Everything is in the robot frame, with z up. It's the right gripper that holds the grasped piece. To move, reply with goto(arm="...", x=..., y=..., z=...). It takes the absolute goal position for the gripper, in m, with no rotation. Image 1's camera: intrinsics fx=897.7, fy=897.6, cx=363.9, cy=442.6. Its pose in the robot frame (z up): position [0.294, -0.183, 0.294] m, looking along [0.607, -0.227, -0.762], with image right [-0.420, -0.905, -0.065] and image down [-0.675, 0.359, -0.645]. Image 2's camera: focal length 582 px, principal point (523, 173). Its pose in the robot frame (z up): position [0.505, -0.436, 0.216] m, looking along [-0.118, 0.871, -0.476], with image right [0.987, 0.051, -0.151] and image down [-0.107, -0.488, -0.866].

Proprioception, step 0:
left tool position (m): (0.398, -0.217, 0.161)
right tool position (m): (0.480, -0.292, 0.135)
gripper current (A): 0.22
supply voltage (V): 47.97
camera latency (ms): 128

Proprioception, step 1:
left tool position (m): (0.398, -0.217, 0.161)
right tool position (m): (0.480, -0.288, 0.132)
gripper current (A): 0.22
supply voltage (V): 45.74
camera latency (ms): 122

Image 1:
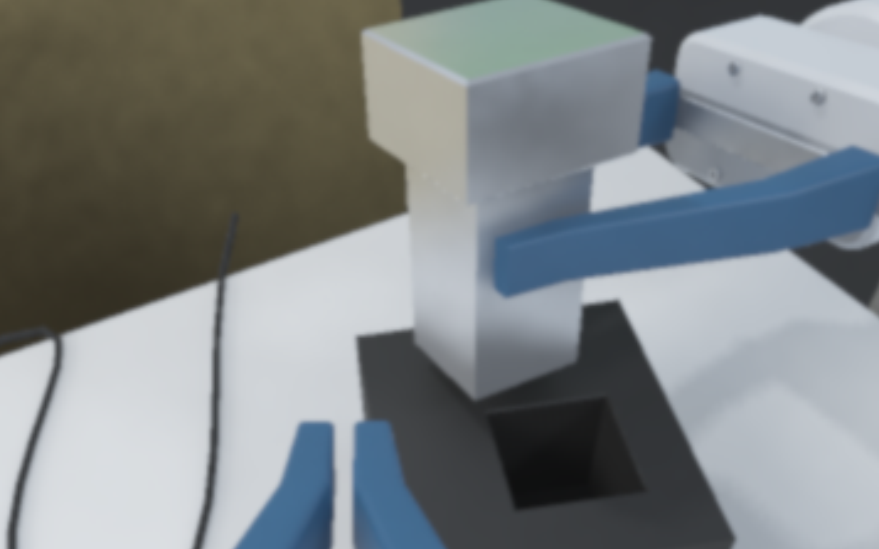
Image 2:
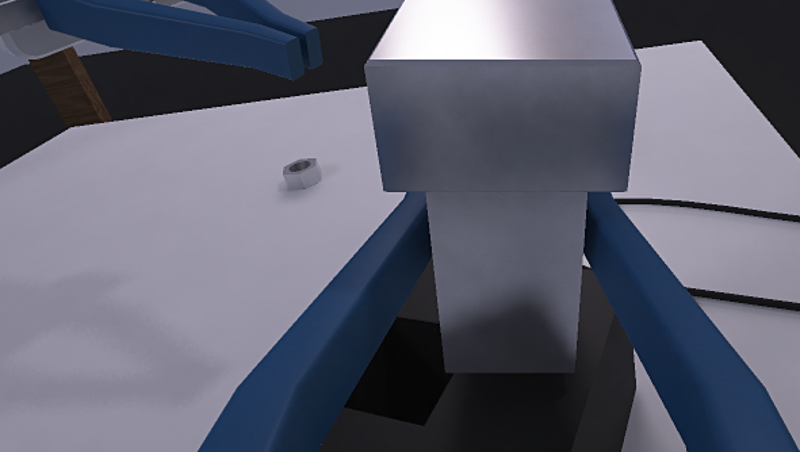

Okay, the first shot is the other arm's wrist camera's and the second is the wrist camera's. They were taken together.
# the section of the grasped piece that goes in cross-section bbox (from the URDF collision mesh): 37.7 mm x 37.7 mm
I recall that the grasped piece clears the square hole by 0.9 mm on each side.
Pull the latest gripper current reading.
0.22 A

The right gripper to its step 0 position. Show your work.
Now at (0.480, -0.288, 0.132)
Move by (0.000, -0.004, 0.003)
x: 0.480 + 0.000 = 0.480
y: -0.288 - 0.004 = -0.292
z: 0.132 + 0.003 = 0.135
Final answer: goto(arm="right", x=0.480, y=-0.292, z=0.135)

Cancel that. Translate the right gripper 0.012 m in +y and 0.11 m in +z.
goto(arm="right", x=0.480, y=-0.276, z=0.242)

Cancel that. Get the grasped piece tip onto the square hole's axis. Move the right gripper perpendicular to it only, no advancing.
goto(arm="right", x=0.441, y=-0.291, z=0.132)
